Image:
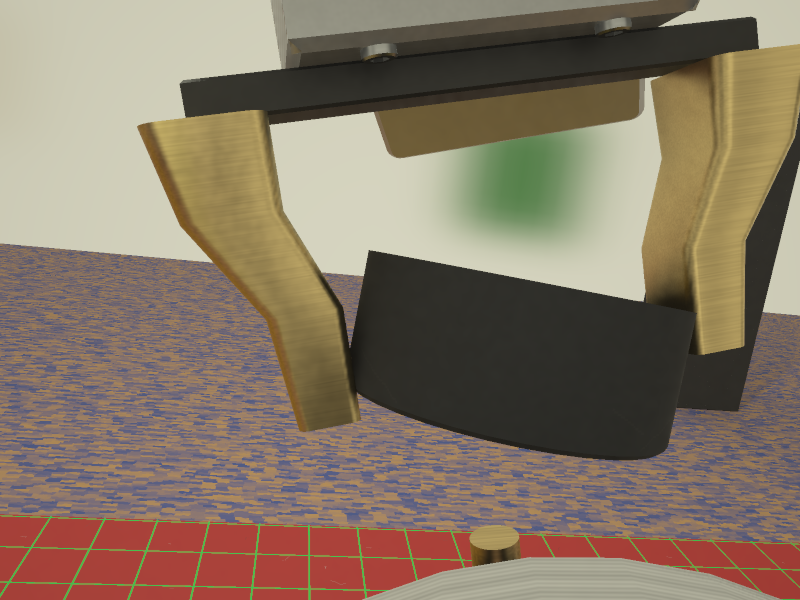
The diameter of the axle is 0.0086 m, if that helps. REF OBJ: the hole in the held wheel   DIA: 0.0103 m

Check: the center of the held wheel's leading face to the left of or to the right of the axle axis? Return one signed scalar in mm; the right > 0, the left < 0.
3.0
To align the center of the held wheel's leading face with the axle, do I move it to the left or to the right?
Left
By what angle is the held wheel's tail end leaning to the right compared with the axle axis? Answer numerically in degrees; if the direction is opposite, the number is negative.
17
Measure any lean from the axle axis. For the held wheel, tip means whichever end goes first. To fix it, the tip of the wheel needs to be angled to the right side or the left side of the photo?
It needs to be angled to the right side.
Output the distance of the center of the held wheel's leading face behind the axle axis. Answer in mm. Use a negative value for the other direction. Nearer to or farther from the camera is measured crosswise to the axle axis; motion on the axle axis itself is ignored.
-4.3
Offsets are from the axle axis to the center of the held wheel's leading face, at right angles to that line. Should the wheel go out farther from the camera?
Yes
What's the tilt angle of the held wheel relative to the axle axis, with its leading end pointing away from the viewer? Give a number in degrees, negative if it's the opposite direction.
-8
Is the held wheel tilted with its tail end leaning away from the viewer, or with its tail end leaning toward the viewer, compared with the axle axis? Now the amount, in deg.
8 deg away
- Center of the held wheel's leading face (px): (500, 408)
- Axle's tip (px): (494, 537)
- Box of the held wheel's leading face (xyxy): [343, 369, 665, 462]
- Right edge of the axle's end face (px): (519, 535)
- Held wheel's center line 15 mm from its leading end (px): (518, 317)
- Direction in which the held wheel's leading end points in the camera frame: [-0.19, 0.98, 0.06]
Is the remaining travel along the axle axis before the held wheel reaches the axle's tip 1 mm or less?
No
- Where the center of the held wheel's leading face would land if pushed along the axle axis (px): (513, 548)
